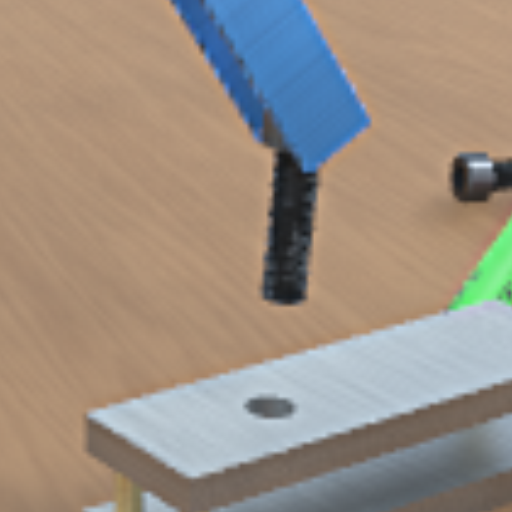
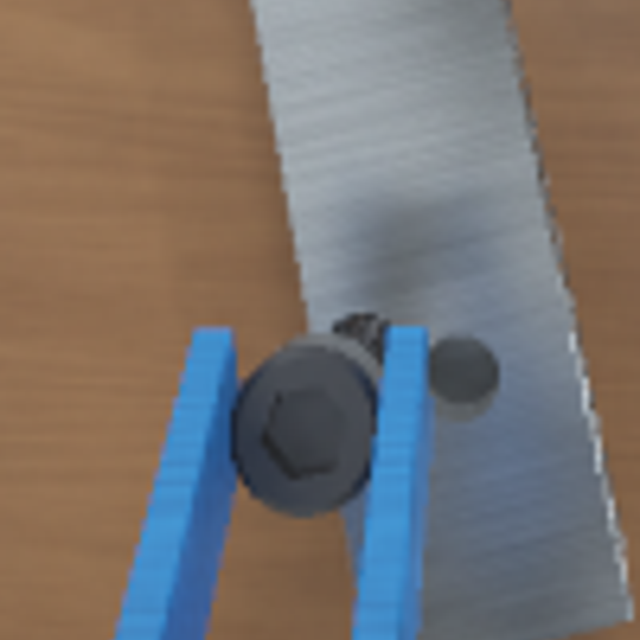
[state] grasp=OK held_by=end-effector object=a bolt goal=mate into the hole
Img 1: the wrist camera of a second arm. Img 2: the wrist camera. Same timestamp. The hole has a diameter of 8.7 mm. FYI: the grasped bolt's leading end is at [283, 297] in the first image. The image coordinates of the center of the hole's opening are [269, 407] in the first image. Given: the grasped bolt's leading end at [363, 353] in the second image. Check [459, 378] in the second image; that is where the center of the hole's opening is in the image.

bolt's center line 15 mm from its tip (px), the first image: [292, 211]
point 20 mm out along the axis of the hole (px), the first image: [278, 294]
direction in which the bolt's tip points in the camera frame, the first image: [-0.04, 0.91, 0.40]
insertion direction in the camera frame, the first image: [-0.01, 0.90, 0.44]
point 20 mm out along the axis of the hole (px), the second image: [448, 431]
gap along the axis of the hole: 15 mm
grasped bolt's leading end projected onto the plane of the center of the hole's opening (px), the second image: [379, 319]
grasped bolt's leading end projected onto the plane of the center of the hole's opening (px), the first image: [276, 382]

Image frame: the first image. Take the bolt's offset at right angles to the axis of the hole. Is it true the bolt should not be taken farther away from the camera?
Yes

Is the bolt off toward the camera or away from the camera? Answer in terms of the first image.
away from the camera

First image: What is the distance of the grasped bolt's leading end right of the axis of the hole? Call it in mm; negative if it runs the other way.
1

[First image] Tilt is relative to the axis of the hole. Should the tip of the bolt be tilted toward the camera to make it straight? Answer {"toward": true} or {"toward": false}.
{"toward": false}

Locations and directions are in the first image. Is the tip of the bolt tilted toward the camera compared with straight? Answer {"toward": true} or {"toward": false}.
{"toward": true}
